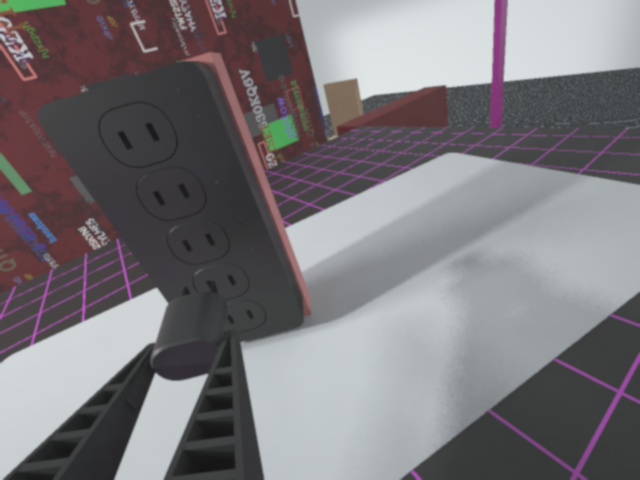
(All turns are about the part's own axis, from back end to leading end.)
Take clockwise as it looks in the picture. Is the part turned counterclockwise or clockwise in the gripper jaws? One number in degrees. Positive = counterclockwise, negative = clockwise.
-6
